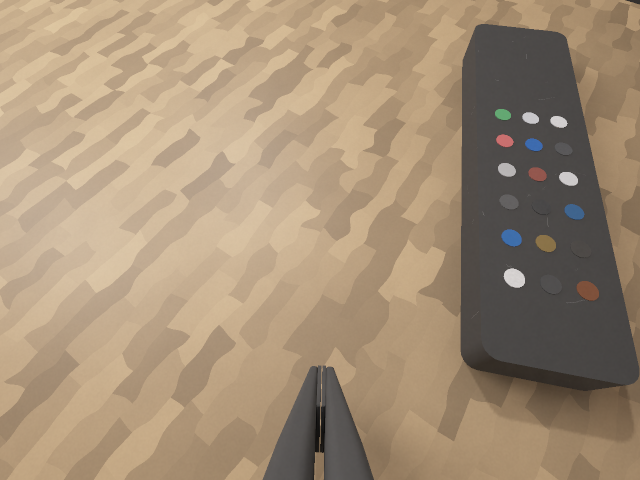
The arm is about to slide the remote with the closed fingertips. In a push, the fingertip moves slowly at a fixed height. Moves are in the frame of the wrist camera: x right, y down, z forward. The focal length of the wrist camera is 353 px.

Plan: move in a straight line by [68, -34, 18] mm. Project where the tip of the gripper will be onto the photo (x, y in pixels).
[507, 272]

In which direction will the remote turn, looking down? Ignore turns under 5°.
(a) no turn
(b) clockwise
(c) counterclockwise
c

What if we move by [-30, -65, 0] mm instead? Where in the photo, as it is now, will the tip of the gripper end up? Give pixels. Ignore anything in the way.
[227, 178]

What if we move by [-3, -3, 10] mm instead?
[313, 366]

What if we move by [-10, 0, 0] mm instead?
[289, 386]
